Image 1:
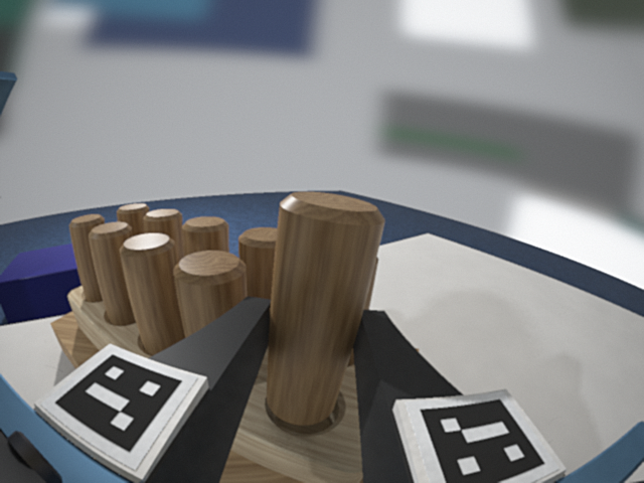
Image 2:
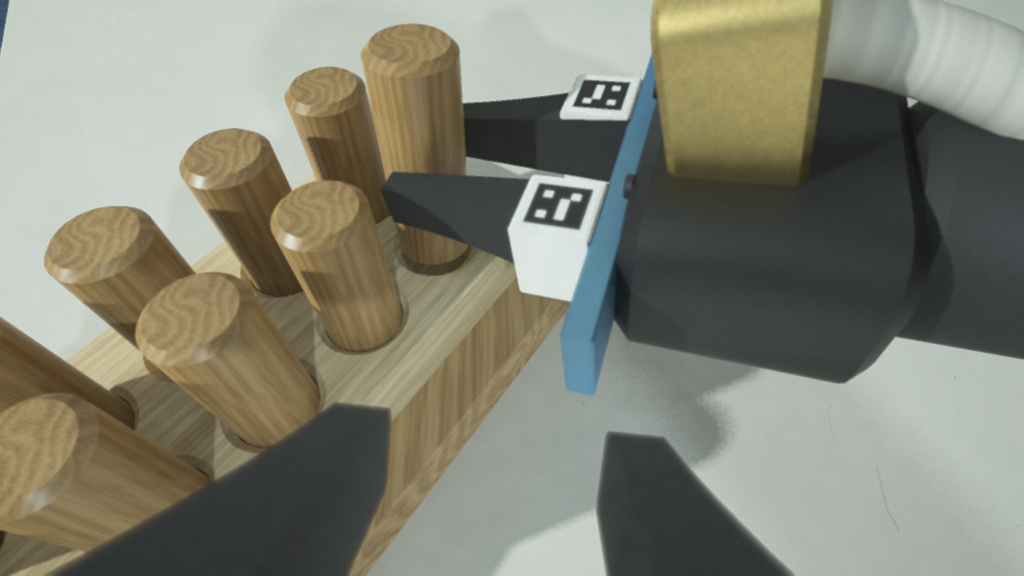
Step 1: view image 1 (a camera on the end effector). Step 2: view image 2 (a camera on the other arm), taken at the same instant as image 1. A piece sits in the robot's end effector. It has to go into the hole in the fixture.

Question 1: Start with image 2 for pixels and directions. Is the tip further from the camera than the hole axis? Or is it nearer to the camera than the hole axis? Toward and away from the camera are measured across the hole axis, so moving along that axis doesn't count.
Nearer
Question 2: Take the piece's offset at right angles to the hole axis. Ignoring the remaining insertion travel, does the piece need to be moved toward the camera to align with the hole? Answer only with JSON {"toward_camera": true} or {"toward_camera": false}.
{"toward_camera": false}
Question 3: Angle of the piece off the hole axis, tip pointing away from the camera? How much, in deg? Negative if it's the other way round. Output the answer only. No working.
-3
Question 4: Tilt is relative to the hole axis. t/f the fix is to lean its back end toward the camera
true
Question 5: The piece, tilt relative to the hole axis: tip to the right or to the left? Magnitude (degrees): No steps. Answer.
Left, 2 degrees
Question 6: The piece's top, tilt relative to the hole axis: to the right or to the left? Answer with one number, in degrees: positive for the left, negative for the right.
-2
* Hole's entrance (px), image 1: (305, 403)
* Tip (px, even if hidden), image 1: (300, 400)
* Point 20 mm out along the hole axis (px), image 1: (309, 362)
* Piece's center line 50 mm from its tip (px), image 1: (324, 261)
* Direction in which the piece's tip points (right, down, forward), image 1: [-0.15, 0.94, 0.32]
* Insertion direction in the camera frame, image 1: [-0.09, 0.95, 0.31]
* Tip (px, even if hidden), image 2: (435, 242)
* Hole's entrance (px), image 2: (435, 242)
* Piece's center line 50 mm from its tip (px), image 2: (416, 98)
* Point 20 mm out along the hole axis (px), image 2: (427, 197)
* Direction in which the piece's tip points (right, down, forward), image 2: [-0.02, 0.62, 0.78]
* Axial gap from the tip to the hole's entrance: 2.2 mm
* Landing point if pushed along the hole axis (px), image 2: (436, 247)
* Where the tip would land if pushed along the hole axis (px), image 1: (300, 404)
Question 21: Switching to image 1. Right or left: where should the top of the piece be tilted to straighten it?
left
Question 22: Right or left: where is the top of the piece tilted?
right
